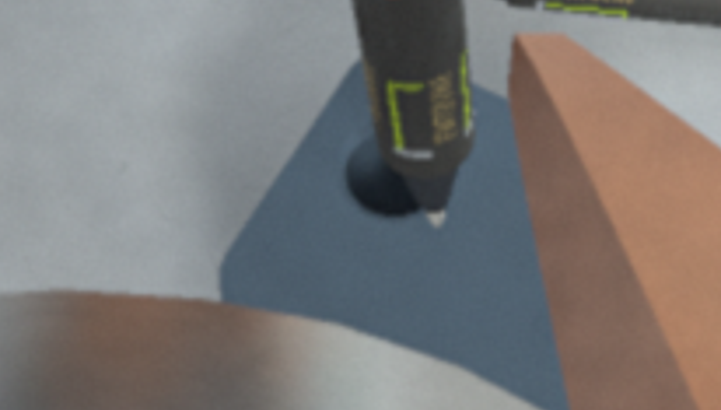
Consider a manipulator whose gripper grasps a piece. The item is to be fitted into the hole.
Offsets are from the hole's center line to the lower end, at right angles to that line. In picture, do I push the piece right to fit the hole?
No
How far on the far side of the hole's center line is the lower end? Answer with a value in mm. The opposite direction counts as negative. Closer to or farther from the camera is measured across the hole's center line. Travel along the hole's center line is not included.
-9
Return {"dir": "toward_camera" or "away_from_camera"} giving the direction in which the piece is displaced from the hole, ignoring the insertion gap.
{"dir": "toward_camera"}
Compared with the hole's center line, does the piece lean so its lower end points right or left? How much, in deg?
Right, 7 degrees
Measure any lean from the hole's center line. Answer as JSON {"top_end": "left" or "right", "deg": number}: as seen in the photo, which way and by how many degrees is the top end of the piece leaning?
{"top_end": "left", "deg": 7}
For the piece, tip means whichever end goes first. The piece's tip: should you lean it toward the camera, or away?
away
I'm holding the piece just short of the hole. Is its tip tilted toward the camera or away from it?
Toward the camera.
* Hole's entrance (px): [392, 169]
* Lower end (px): [436, 222]
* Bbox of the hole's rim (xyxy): [345, 128, 439, 212]
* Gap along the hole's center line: 0 mm
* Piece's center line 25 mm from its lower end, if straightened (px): [445, 148]
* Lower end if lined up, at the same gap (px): [392, 169]
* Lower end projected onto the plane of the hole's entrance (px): [436, 223]
